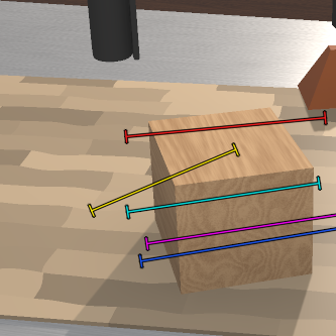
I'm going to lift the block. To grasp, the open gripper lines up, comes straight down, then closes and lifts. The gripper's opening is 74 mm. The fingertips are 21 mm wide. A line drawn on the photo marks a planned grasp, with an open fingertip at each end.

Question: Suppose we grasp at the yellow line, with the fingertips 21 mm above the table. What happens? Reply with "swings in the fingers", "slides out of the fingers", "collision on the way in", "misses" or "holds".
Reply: slides out of the fingers
